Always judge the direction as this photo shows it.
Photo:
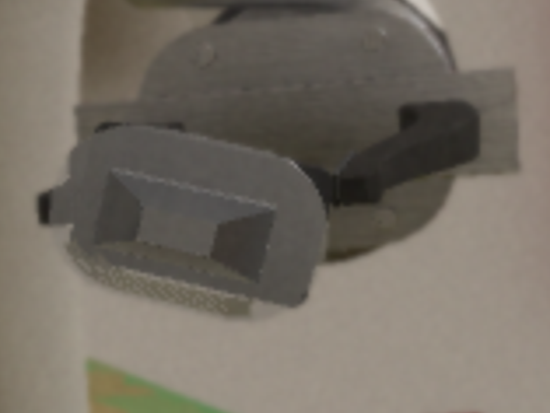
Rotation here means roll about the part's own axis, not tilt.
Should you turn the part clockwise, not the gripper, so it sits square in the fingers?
no
